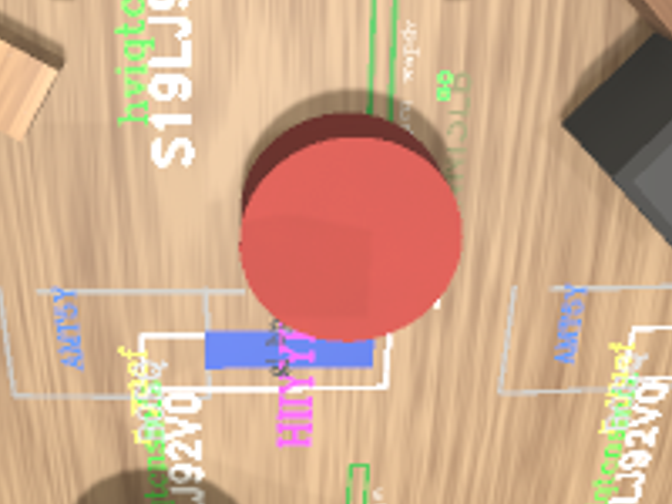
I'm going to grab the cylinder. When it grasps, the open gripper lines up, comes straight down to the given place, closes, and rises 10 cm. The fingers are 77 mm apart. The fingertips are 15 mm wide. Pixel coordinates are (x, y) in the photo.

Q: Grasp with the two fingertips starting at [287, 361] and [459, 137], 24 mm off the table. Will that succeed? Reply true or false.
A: false
